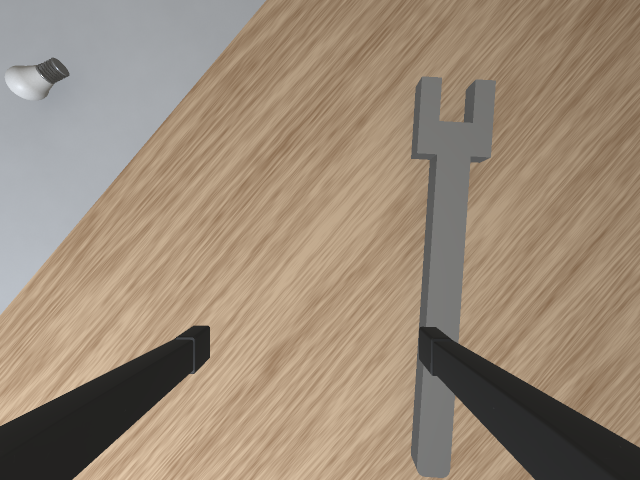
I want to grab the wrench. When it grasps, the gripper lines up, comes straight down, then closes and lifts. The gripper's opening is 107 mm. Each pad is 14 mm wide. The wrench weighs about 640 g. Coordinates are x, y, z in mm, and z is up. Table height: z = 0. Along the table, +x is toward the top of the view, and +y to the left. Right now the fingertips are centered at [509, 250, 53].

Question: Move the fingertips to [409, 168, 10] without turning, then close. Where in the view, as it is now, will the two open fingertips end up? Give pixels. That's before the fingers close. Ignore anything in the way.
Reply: [359, 467] and [521, 469]

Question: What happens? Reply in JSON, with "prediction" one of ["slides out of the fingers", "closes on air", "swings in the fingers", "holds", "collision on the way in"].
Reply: {"prediction": "swings in the fingers"}

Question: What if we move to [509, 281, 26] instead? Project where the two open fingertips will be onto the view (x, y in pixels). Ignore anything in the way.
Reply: [177, 325] and [352, 326]

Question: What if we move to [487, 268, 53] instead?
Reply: [175, 383] and [383, 385]

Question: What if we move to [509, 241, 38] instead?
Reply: [237, 332] and [426, 333]

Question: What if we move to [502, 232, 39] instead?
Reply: [252, 346] and [443, 347]

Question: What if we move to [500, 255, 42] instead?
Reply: [209, 351] and [403, 352]

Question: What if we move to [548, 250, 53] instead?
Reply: [210, 266] and [418, 267]

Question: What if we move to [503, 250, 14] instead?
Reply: [233, 329] and [398, 330]
